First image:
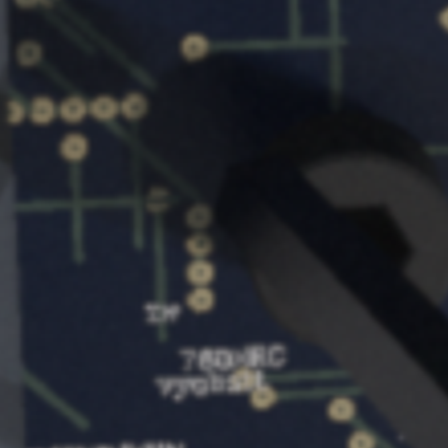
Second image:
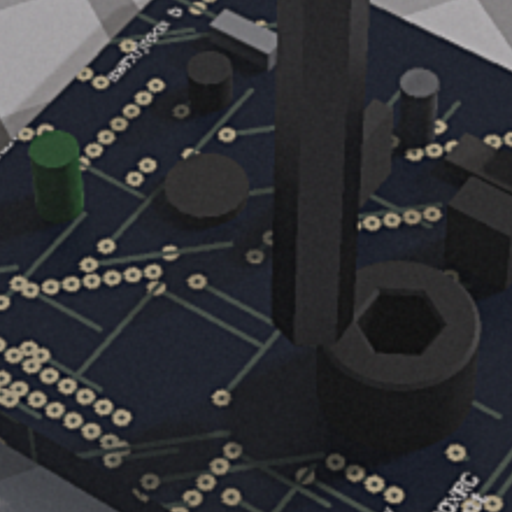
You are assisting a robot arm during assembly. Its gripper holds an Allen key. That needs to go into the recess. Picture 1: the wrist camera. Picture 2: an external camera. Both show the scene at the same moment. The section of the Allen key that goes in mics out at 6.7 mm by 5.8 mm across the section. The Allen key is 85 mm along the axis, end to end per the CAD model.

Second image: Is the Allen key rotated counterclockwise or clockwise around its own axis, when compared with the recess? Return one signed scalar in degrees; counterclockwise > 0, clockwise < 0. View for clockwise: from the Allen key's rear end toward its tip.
8
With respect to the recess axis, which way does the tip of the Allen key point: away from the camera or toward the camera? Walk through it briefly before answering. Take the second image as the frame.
If it were straight, the Allen key would be seen about 37° from end-on
It's seen about 47° from end-on
Its rear end leans 47 - 37 = 10° away from the camera, so its tip points toward the camera
Final answer: toward
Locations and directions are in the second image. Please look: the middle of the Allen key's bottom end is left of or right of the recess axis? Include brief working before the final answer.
Tip at [312, 324], recess at [398, 321]
Gap along the axis ≈ 2.5 mm
Pushed straight in, it lands at [311, 342]
Its miss has a component of 86.3 px left
Scale that way ≈ 12.2 px/mm
Offset = 86.3 / 12.2 = 7.1 mm
Final answer: left
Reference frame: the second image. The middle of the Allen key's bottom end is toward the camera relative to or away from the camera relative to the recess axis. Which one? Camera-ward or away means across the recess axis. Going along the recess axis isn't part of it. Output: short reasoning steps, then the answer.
The second image: tip at [312, 324], recess at [398, 321]
The first image: tip at [262, 202], recess at [354, 254]
Let g be the gap along the axis, d the offset away from the second image's camera, and s the offset to the right in the second image
s ≈ -7.1 mm
In the second image it looks -0.6 mm out along the axis: 0.6 g + 0.8 d + 0.02 s = -0.6
In the first image it looks -4.7 mm across the axis (right is positive): 0.94 d + 0.34 s = -4.7
Solving: g = 2.5 mm, d = -2.4 mm
Final answer: toward
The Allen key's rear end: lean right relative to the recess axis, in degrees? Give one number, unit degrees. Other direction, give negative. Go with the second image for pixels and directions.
1
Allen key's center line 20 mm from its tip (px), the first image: [339, 283]
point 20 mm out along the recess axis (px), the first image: [383, 370]
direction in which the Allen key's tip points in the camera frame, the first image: [-0.39, -0.19, 0.90]
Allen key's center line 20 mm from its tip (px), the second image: [318, 131]
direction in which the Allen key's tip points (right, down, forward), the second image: [0.01, 0.74, 0.67]
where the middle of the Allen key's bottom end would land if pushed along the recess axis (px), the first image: [259, 189]
